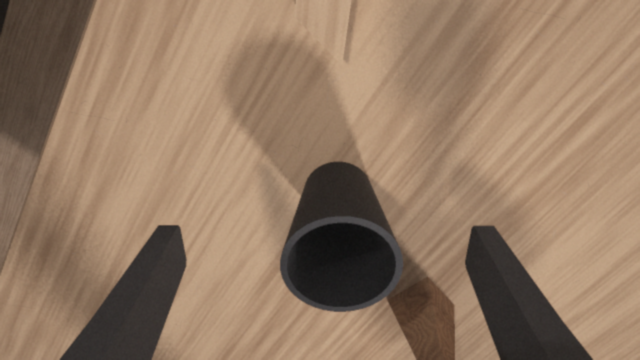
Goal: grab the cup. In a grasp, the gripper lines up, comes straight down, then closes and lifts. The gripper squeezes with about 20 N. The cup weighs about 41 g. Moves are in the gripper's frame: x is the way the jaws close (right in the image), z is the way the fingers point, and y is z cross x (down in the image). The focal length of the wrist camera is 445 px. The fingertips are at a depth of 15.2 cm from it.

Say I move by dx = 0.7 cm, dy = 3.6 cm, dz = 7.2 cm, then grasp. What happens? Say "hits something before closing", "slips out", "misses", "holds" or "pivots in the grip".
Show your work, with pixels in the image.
Open fingertips: [246, 213] and [433, 213]
Their height above the table: 5.3 cm
Way in: clear.
The fingers overlap it by 2.1 cm from their tips.
Width at the pads: 5.8 cm
Once gripped, the pads press on it about 5° from head-on.
Weight: about 41 g
Center of mass: [339, 222], 1.9 cm horizontally from the middle of where it's gripped
The pads can hold that.
Answer: holds

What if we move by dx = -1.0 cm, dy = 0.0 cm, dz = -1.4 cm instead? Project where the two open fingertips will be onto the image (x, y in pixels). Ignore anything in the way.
[141, 270] and [449, 271]

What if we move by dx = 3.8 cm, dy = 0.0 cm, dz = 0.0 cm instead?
[294, 243] and [580, 244]

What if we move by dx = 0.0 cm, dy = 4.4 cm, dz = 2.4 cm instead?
[214, 289] and [436, 290]

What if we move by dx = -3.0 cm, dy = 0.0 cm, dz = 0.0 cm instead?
[95, 243] and [378, 244]

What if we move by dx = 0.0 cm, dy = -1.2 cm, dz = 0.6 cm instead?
[183, 203] and [468, 203]

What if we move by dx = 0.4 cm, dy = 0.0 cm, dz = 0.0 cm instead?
[194, 243] and [478, 244]

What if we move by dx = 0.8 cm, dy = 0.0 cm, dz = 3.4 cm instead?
[226, 192] and [465, 193]
